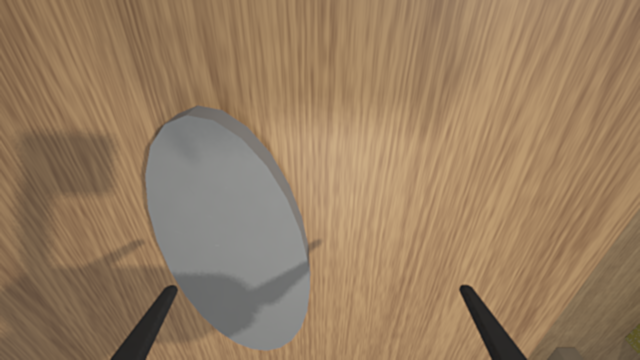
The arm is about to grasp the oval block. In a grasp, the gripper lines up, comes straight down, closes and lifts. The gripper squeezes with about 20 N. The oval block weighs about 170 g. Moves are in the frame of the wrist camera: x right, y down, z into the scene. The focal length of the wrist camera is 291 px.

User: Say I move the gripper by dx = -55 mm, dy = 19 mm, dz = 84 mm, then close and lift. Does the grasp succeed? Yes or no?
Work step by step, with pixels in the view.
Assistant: Open fingertips: (156, 269) and (316, 269)
Their height above the table: 8 mm
Way in: clear.
The fingers overlap it by 6 mm from their tips.
Width at the pads: 87 mm
Once gripped, the pads press on it about 5° from head-on.
Weight: about 170 g
Center of mass: (240, 258), 10 mm horizontally from the middle of where it's gripped
The pads can hold that.
Answer: Yes
